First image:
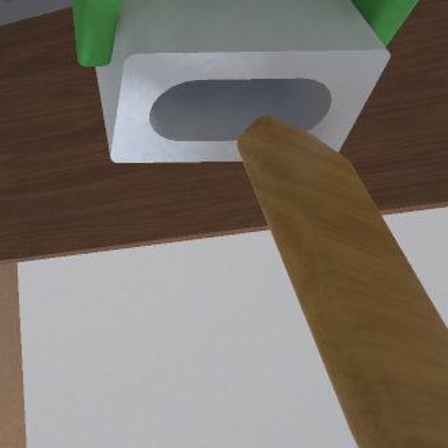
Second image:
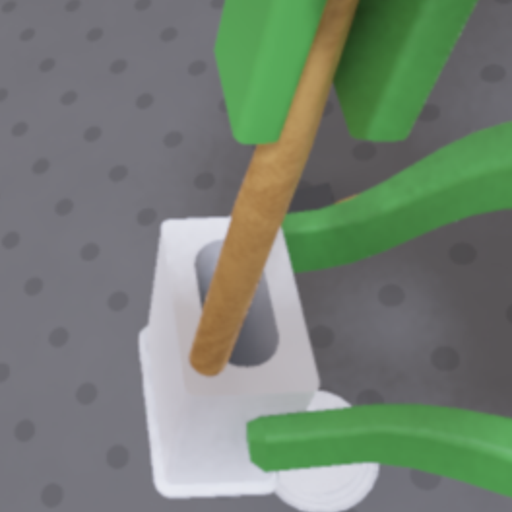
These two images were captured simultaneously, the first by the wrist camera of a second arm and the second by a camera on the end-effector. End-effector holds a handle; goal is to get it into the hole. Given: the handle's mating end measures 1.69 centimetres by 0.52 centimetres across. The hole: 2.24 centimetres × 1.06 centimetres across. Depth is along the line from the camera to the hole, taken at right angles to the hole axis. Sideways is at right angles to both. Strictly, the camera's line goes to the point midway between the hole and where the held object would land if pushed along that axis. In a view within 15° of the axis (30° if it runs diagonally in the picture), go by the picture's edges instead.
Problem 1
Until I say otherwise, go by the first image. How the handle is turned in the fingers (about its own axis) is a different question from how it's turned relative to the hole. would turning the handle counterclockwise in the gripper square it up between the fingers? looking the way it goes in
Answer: yes
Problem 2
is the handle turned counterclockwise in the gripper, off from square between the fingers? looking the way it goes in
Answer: no
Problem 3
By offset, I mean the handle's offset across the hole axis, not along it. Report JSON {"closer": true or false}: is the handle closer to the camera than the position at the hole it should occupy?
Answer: {"closer": false}
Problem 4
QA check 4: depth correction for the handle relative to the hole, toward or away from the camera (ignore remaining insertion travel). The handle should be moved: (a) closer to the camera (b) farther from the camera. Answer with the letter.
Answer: a
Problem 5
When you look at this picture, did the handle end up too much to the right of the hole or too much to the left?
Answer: right
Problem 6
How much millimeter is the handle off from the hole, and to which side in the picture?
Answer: 3.8 mm to the right
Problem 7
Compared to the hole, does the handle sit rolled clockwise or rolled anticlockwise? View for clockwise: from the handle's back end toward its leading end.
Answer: clockwise
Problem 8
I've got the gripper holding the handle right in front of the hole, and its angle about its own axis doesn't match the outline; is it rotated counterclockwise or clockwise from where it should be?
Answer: It's rotated 28° clockwise from where it should be.
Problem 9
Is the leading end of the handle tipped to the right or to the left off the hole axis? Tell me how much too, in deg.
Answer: 1° left
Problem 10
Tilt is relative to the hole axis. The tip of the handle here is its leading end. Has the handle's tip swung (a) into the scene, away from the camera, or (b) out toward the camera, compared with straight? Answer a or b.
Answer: a
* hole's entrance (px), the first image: (239, 111)
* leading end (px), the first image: (284, 134)
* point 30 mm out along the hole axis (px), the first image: (333, 344)
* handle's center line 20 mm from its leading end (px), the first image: (349, 266)
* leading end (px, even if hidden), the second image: (216, 339)
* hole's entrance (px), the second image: (235, 299)
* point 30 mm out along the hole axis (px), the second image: (272, 171)
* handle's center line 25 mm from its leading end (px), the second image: (251, 239)
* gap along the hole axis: 0.3 mm
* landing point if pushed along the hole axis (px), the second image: (216, 340)
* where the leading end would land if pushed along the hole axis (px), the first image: (283, 132)
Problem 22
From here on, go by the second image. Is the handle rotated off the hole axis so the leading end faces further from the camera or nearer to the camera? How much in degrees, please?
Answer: 1° nearer
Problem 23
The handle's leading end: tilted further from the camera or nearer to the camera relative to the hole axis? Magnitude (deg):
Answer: 1° nearer
